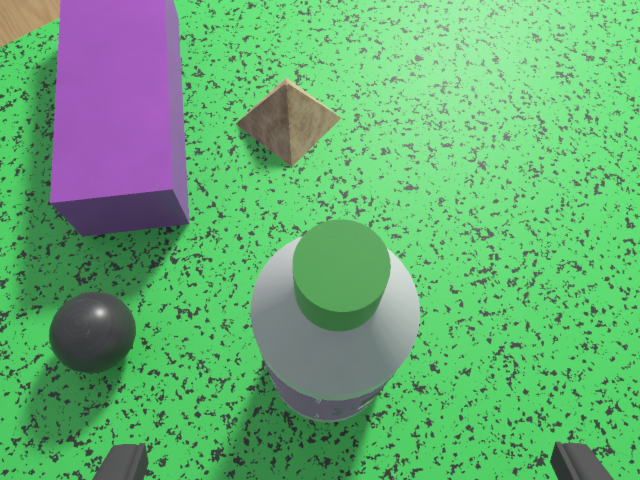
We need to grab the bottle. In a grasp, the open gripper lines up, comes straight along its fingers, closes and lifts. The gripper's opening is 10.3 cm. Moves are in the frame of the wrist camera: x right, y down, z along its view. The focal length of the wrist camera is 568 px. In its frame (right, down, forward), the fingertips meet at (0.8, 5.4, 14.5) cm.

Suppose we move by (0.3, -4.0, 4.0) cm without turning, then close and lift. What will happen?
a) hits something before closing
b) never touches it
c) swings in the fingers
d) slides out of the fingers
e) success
e

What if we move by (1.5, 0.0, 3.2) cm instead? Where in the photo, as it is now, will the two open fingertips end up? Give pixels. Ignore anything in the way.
(227, 413) and (557, 412)

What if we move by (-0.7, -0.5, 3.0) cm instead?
(153, 400) and (489, 399)
